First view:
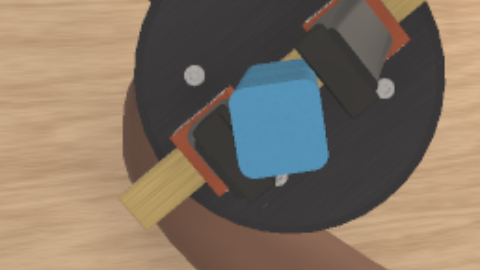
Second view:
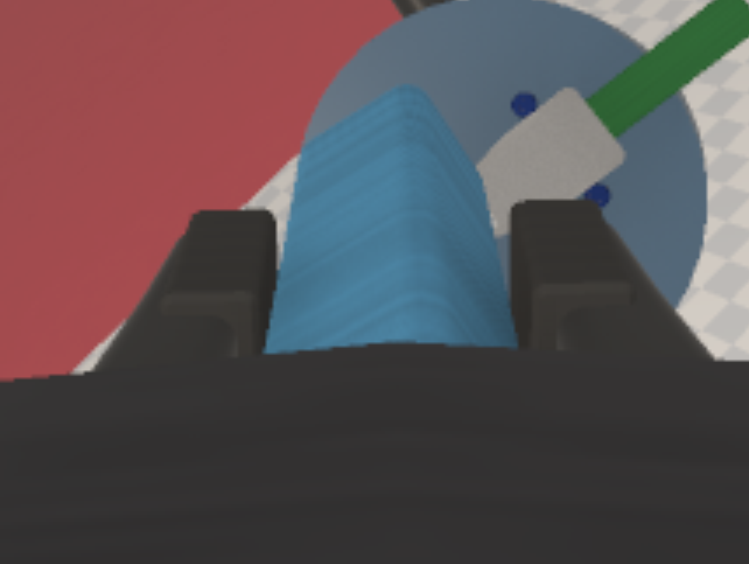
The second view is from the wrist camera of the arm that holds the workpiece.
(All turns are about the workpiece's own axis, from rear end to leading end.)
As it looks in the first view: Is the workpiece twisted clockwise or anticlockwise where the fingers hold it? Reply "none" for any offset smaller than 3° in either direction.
Clockwise
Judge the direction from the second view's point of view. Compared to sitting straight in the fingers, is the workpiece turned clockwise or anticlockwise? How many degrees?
Anticlockwise, 31°
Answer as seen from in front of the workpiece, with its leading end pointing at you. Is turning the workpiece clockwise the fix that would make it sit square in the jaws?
No
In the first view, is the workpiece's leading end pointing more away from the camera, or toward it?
Toward
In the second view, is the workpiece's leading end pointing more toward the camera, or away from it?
Away
